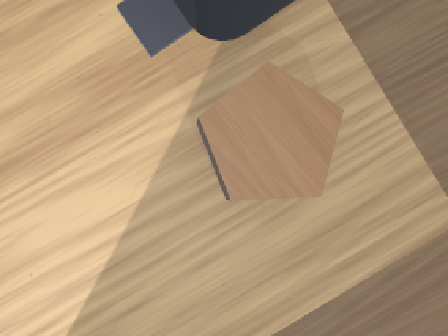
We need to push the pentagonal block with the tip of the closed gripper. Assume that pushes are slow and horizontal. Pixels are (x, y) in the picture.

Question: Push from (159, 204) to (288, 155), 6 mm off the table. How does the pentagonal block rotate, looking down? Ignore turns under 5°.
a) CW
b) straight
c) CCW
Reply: c
